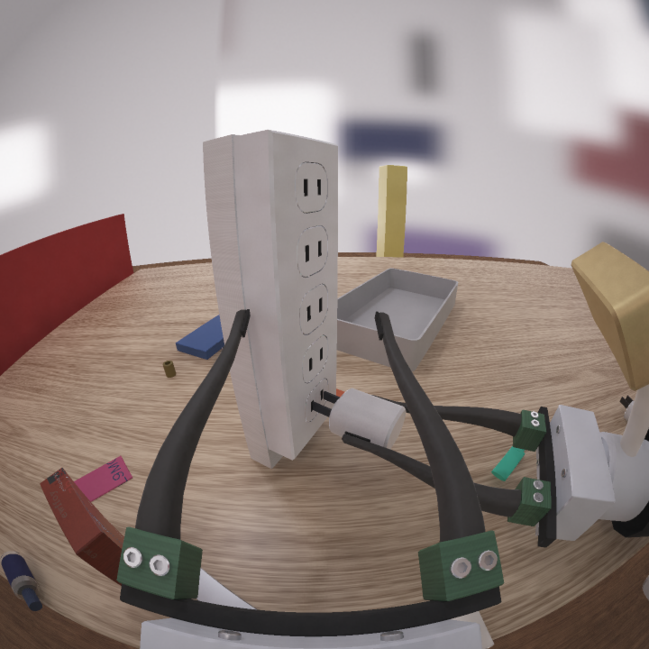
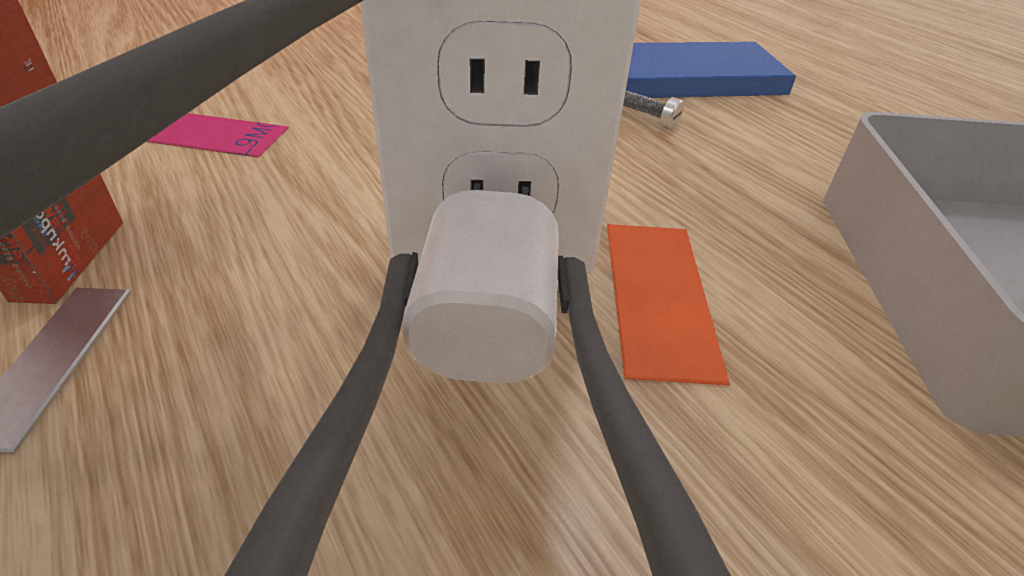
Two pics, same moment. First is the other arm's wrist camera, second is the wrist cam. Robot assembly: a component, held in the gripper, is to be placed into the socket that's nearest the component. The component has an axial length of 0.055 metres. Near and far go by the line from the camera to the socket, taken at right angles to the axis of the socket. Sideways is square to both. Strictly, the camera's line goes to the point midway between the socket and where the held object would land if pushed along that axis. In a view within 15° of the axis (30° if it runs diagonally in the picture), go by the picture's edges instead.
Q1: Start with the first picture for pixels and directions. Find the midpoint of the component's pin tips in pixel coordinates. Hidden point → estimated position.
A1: (318, 400)
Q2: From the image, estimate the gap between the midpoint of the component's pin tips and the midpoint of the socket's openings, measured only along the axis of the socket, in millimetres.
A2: 1
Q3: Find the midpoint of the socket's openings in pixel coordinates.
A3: (317, 400)
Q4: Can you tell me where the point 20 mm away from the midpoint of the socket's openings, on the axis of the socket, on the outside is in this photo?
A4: (345, 409)
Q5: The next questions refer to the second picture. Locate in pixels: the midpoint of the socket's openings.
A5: (500, 193)
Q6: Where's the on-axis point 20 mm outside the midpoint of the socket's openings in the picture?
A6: (500, 238)
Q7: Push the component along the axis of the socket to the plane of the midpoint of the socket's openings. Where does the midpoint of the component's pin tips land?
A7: (501, 192)
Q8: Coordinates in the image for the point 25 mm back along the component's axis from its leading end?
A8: (492, 252)
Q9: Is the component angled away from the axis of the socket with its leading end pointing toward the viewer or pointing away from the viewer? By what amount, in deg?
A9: 0°
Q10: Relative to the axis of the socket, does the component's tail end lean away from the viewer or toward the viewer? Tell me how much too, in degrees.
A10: 0°
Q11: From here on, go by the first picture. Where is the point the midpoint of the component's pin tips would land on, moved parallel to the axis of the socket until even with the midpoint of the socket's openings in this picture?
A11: (317, 399)
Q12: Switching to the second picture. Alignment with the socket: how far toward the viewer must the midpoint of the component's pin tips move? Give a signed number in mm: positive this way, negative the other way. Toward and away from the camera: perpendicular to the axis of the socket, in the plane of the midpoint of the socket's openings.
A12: 0
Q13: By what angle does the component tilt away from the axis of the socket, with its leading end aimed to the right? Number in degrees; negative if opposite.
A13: 5
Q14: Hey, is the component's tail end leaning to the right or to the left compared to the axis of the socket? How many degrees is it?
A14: 5° left
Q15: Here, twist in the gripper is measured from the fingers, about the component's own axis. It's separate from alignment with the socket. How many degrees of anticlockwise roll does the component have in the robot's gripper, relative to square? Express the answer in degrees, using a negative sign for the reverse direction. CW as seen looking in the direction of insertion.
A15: 0
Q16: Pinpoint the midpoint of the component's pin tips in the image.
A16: (501, 194)
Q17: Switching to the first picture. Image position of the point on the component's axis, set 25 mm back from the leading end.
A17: (352, 414)
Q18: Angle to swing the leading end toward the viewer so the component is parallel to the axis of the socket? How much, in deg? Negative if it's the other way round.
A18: 4
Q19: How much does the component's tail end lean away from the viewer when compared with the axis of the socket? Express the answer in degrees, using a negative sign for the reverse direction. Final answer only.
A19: -4
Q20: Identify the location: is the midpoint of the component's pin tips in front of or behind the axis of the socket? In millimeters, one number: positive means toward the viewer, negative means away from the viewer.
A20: 0
